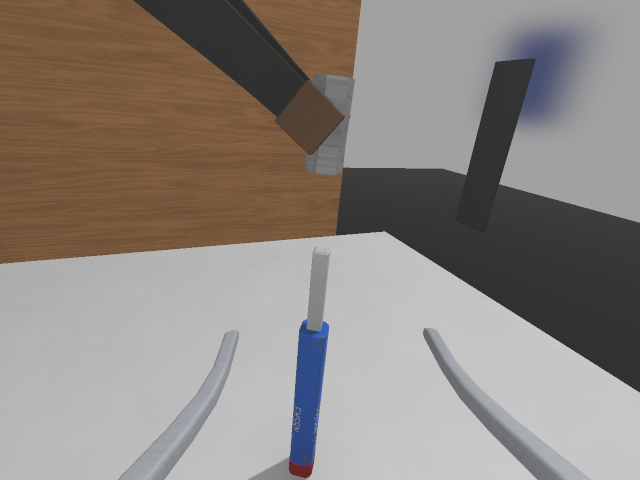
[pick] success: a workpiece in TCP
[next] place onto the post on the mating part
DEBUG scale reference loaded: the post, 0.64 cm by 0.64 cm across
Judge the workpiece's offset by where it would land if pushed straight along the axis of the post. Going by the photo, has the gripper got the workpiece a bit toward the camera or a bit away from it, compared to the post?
A bit away from the camera, 9.0 mm.
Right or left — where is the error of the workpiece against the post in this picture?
Left
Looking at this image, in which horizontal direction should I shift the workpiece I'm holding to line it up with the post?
To the right.
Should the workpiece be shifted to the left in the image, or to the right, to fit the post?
It should be shifted to the right.
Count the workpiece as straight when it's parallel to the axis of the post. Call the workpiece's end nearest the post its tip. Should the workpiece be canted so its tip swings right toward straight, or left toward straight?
Right
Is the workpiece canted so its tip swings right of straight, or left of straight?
Left
